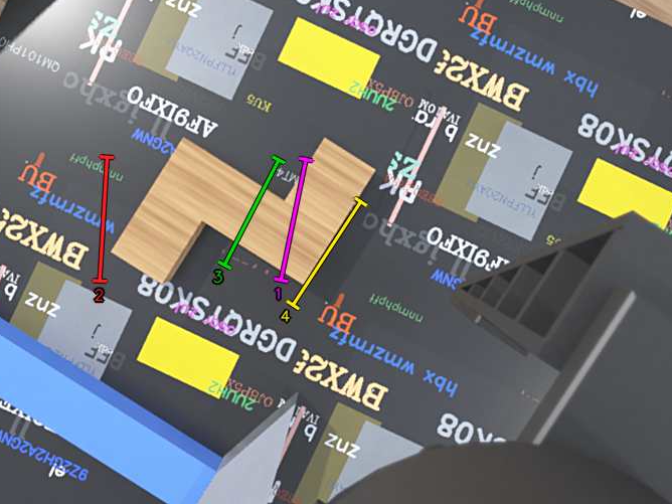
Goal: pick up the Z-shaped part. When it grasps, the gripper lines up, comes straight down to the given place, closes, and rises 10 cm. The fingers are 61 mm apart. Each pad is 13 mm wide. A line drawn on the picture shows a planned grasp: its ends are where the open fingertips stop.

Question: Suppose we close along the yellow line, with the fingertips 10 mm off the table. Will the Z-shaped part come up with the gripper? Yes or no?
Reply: No
